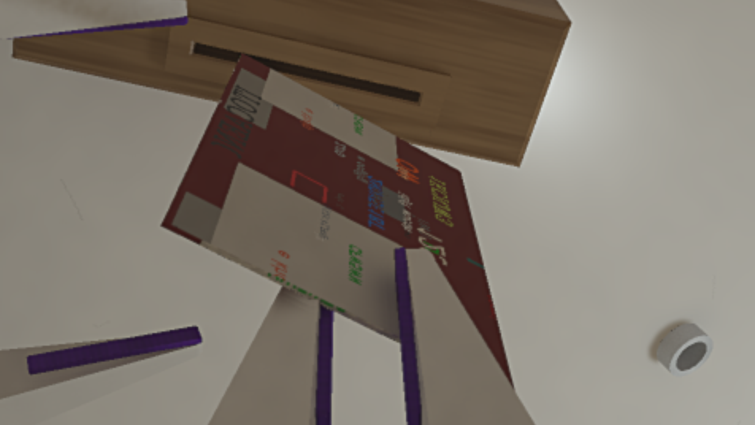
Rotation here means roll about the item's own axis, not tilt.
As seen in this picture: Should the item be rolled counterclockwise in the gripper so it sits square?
yes

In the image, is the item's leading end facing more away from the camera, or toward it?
away

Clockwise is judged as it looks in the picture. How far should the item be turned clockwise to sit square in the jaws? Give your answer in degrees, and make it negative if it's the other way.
-31
